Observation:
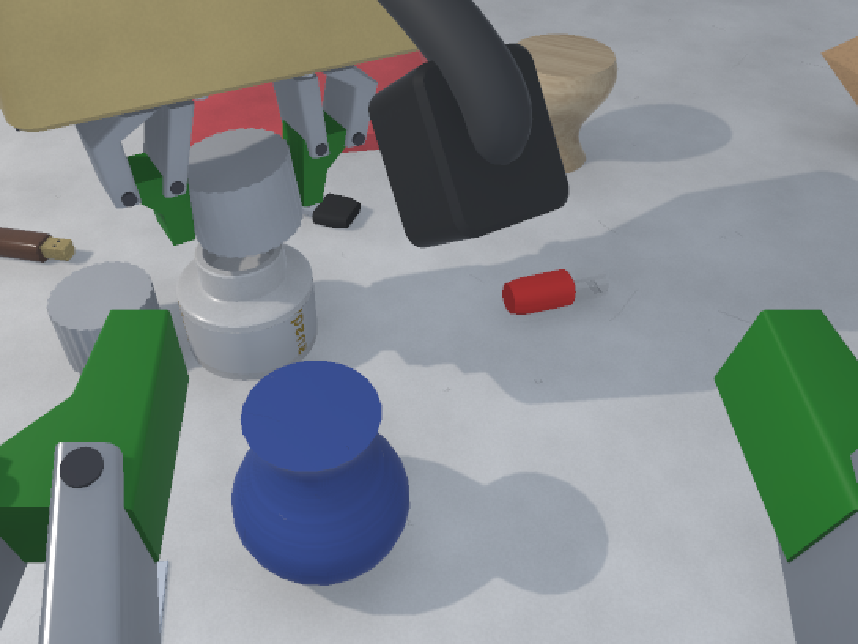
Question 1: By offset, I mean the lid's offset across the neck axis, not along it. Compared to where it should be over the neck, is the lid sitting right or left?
right
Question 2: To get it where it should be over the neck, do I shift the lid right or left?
left
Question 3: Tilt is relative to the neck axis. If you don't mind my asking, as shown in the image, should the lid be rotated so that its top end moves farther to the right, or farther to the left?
Its top end should move 6° farther to the right.
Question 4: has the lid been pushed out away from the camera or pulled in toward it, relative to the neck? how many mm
pushed out away from the camera, 1.8 mm
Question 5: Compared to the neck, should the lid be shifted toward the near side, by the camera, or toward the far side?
Toward the near side, 1.8 mm.
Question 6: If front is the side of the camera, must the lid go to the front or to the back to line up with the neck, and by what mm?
To the front, 1.8 mm.
